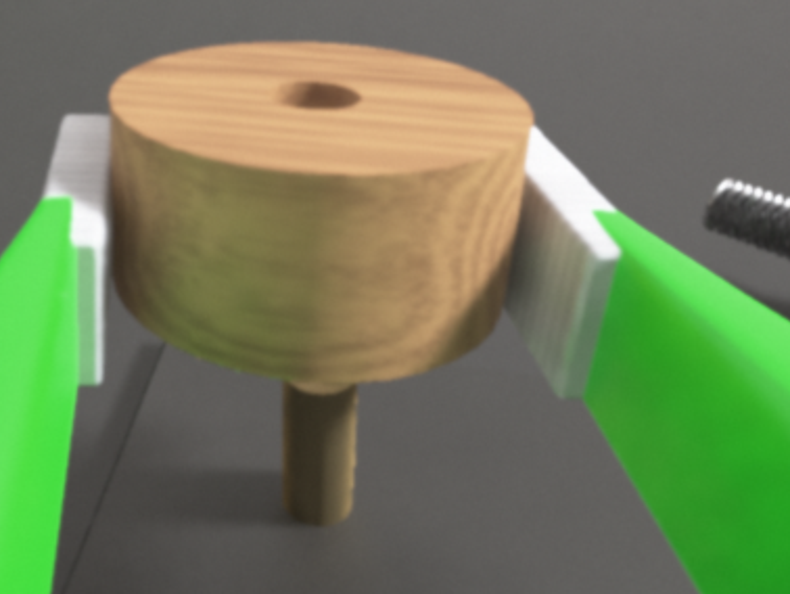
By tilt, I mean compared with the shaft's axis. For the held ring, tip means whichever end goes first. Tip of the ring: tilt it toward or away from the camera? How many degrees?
Away, 8°
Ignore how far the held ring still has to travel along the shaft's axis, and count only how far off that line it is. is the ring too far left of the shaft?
yes
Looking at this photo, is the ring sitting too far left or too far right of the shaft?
It's sitting too far left.
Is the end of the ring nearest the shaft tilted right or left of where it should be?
left
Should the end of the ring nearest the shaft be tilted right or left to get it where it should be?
right
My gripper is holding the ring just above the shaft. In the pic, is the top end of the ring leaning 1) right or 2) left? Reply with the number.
1
